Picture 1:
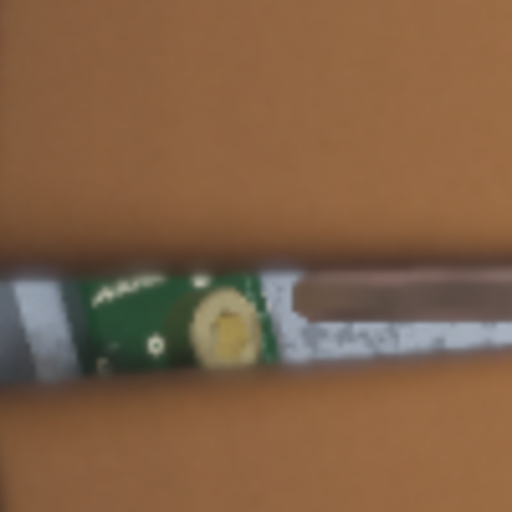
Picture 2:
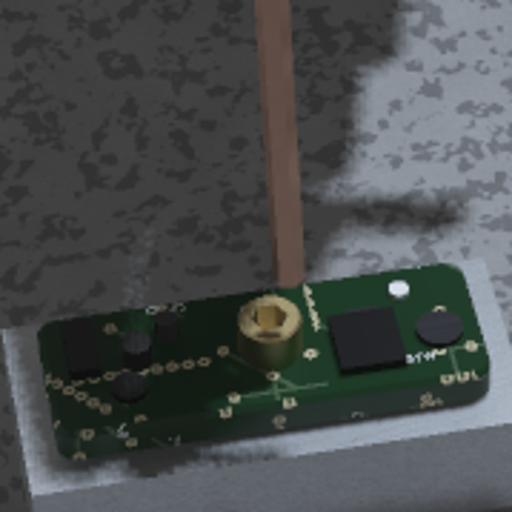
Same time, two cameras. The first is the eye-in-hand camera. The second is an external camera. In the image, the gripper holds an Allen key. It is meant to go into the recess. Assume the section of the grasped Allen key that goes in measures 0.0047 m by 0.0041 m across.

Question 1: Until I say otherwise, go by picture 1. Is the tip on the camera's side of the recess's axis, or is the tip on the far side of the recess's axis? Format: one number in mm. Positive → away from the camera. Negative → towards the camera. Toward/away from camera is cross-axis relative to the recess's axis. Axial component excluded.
2.6
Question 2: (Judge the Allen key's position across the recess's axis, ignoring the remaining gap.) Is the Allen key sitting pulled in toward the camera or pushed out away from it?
Pushed out away from the camera, 2.6 mm.
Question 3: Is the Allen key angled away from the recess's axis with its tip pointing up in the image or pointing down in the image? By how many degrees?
2° up
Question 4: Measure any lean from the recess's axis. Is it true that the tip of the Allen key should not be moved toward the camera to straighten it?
No
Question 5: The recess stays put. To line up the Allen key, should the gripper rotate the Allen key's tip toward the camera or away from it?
Rotate the tip 5° toward the camera.
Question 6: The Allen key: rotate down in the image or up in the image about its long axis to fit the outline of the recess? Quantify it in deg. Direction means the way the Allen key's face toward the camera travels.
Hard to tell from this view: somewhere between 9° up and 20° down. A closer look or another angle would help.
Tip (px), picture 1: (306, 296)
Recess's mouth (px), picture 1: (229, 335)
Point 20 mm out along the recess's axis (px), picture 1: (343, 328)
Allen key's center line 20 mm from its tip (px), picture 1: (421, 295)
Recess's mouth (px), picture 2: (269, 317)
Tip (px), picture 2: (289, 279)
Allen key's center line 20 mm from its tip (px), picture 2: (282, 170)
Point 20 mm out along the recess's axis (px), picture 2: (266, 220)
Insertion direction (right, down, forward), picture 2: [0.03, 0.63, 0.77]
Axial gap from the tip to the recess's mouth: 10.9 mm
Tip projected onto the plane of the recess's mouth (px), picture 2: (290, 330)
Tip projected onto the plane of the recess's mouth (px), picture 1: (246, 302)
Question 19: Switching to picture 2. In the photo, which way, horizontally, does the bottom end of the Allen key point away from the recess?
Right
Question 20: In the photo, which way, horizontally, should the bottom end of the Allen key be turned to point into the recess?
Left
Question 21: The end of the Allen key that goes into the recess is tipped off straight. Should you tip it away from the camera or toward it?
away
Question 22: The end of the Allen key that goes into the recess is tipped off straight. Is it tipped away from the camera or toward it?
toward
